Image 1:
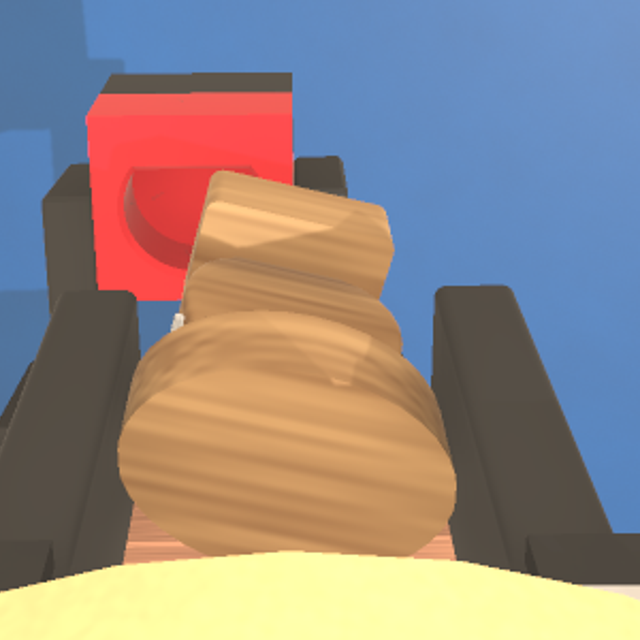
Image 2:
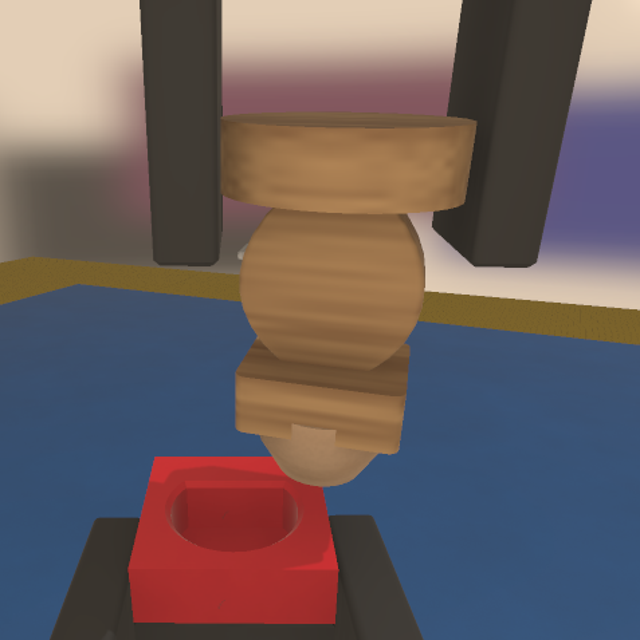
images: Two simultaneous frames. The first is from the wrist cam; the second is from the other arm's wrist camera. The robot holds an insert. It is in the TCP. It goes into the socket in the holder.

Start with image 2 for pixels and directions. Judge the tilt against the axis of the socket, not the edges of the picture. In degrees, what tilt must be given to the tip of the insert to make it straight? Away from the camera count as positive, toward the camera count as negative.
-2°
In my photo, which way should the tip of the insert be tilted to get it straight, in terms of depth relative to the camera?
Toward the camera
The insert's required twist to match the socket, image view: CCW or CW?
CCW
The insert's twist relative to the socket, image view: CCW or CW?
CW
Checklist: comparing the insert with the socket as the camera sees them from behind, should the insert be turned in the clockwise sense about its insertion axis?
No
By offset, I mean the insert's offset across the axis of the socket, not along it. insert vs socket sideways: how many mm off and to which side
15.1 mm, right
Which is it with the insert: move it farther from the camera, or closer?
Move it closer to the camera, 3.1 mm.
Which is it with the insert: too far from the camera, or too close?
Too far from the camera, 3.1 mm.
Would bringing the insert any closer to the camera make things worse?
No
